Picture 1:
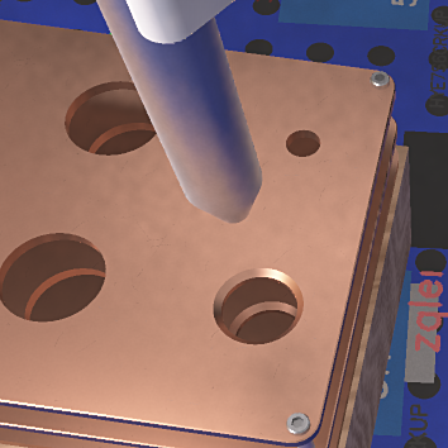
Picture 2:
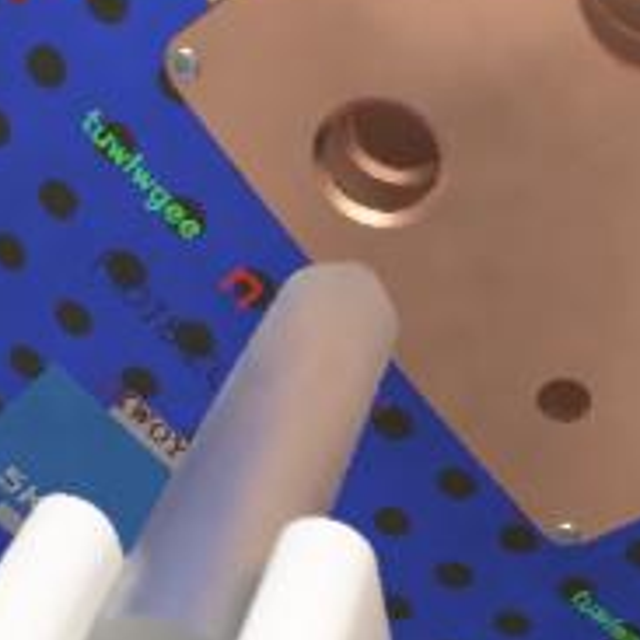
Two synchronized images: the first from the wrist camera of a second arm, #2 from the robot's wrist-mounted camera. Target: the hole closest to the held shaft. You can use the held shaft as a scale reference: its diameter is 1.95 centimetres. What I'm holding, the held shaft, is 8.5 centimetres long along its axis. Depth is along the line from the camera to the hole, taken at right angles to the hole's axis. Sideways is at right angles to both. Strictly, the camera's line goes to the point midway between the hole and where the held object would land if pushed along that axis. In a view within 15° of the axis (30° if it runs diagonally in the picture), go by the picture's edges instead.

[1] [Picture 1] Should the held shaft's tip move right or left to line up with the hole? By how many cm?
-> 0.20 cm left
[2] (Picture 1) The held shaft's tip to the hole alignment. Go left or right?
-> Left
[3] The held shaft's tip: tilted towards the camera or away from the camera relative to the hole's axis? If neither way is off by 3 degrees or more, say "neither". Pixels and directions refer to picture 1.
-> neither
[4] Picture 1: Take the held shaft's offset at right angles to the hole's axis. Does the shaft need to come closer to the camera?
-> Yes.
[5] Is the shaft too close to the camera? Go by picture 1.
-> No.
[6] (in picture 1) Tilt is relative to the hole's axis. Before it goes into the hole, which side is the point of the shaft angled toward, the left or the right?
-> It's angled toward the right.
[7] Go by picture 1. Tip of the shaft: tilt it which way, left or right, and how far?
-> 2° to the left
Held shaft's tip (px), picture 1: (233,210)
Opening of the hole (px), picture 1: (258,305)
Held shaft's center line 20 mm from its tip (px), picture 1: (213,156)
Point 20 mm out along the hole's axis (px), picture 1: (244,265)
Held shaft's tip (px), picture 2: (354,283)
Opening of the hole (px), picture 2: (380,163)
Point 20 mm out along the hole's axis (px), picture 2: (354,213)
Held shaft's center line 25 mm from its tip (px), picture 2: (312,368)
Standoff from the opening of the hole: 3.60 cm
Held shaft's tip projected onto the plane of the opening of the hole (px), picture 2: (400,184)
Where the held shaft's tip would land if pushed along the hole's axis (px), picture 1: (260,289)
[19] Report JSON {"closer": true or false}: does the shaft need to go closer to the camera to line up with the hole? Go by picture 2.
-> {"closer": true}
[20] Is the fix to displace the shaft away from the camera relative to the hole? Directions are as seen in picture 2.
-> No
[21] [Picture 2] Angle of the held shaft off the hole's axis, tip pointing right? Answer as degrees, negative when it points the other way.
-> 1
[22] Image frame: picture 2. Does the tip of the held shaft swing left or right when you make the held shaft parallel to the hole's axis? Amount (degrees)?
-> 1 degree left
